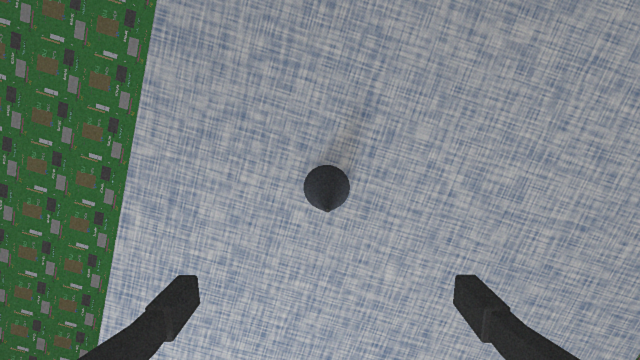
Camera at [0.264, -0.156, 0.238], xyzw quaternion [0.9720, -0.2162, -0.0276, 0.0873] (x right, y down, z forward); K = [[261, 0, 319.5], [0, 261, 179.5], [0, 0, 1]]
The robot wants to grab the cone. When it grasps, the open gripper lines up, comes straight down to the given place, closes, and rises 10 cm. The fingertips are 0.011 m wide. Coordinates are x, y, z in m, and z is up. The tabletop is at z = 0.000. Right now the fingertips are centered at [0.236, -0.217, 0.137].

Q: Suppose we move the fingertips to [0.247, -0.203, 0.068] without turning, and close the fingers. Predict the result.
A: It's held firmly, and lifts cleanly.

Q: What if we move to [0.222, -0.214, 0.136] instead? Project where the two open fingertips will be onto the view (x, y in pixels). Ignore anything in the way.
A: [167, 296] and [418, 296]

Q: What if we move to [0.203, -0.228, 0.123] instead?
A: [166, 315] and [383, 316]

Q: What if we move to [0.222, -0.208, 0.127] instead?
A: [173, 272] and [407, 272]

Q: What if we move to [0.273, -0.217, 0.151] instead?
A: [267, 275] and [571, 275]

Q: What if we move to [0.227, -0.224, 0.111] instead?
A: [213, 278] and [416, 278]
